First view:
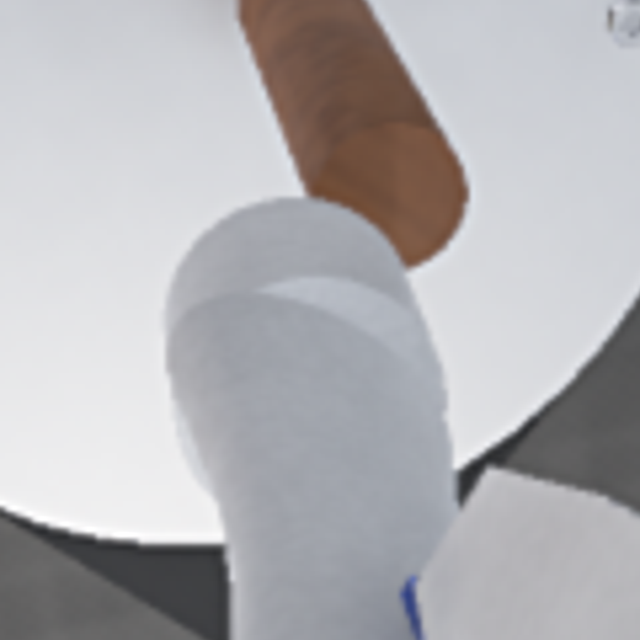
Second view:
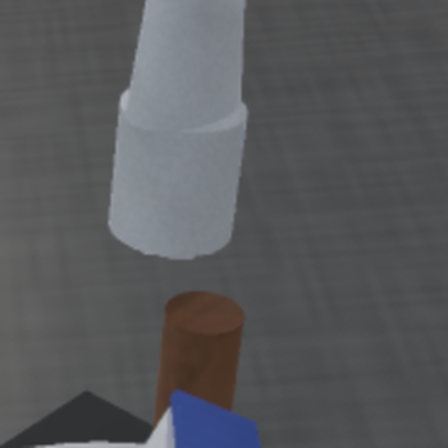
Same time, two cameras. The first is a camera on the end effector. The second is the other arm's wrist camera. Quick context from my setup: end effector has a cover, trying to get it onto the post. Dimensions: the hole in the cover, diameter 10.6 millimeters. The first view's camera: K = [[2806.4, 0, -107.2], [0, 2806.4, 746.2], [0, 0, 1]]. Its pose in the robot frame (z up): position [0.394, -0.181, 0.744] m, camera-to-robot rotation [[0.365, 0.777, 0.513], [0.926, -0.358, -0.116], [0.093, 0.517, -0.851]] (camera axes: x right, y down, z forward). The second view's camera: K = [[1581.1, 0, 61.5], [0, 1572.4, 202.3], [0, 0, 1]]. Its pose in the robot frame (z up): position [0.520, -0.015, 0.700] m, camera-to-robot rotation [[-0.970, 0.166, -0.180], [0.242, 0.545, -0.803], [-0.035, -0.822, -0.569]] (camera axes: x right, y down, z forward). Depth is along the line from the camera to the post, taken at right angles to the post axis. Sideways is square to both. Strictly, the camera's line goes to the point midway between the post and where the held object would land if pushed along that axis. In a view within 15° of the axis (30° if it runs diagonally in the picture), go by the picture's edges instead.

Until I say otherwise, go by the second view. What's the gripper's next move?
Move the cover 5.4 mm right and 7.0 mm closer to the camera. Then slide it straight on.
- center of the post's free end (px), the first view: (390, 199)
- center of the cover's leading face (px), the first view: (287, 317)
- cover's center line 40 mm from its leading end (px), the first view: (349, 565)
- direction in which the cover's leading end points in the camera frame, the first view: [0.05, -0.44, 0.90]
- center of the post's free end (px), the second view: (204, 312)
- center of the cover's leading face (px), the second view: (169, 229)
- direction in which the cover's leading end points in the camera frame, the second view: [-0.07, 0.89, 0.46]
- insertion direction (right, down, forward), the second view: [-0.06, 0.88, 0.48]
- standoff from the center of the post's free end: 7.2 mm
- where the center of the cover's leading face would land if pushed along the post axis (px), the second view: (164, 278)
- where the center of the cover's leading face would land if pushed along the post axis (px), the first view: (276, 281)

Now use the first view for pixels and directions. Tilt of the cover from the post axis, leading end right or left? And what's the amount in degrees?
right, 1.0 degrees
